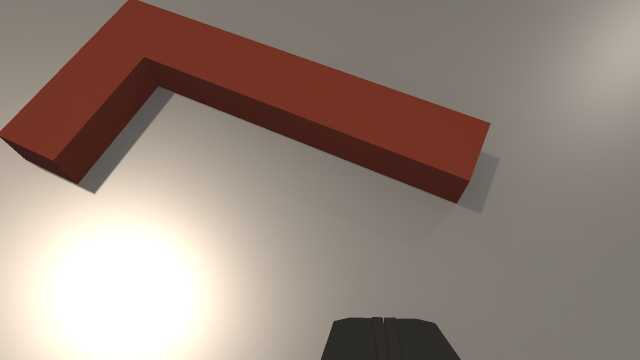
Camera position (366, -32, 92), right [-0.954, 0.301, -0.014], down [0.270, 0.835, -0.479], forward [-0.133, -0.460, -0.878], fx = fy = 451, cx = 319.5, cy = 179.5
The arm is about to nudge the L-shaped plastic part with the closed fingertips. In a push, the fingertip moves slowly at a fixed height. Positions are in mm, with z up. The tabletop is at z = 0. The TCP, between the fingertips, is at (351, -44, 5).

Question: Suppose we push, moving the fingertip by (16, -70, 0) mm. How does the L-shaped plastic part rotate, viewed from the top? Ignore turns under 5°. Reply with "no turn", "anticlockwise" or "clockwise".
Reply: anticlockwise
